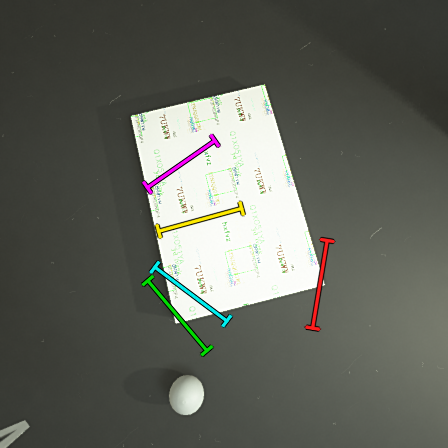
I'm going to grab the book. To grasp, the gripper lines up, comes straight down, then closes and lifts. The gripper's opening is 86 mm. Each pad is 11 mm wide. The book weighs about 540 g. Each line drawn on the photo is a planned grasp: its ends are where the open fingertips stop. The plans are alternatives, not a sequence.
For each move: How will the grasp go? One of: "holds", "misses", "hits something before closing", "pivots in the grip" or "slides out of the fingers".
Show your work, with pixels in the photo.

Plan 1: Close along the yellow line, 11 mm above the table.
Open fingertips: (158, 231) and (241, 208)
Way in: a finger hits the book at (244, 199).
Answer: hits something before closing

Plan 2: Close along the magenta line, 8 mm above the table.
Open fingertips: (147, 187) and (214, 140)
Way in: a finger hits the book at (213, 128).
Answer: hits something before closing
